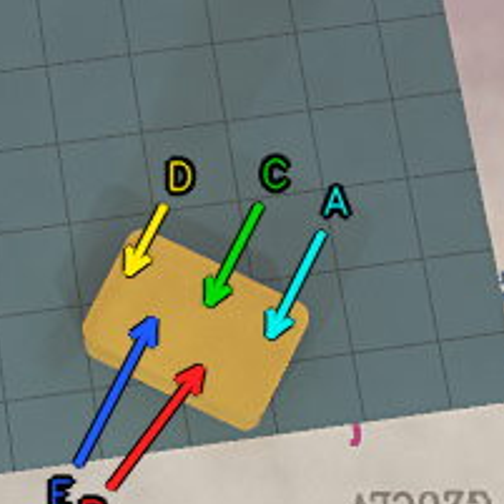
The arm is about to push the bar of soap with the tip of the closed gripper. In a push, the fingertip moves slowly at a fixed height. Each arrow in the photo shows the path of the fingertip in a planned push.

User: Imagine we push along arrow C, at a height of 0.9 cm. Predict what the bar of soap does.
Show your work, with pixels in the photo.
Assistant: The push goes from (258, 206) to (209, 302).
In the photo, it goes mostly down.
The center of mass is at (194, 330).
The push's line passes through the center of mass.
Pushing down, through the center of mass, slides it with almost no turn.
Answer: It slides along with almost no turn.
